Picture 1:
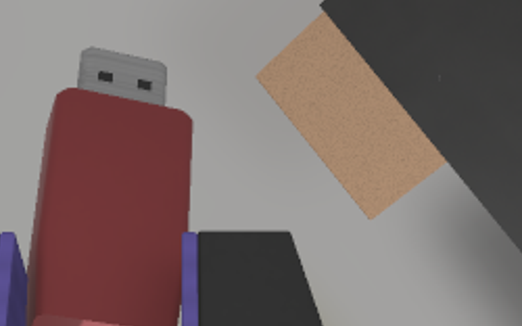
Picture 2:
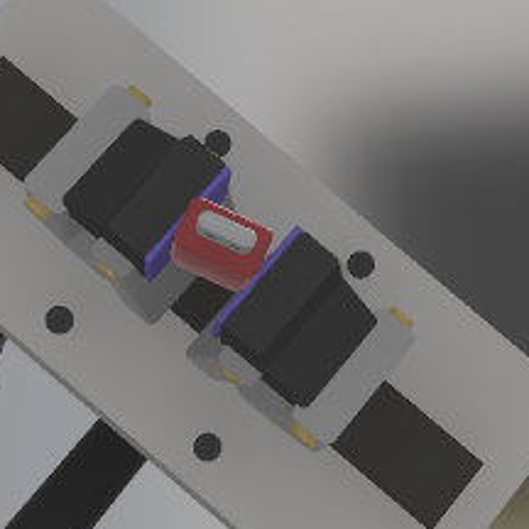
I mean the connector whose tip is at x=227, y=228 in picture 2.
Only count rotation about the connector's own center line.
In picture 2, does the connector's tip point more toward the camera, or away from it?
Toward
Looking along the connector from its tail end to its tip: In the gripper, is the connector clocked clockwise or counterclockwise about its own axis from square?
Clockwise
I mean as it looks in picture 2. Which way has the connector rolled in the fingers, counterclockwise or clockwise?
Counterclockwise
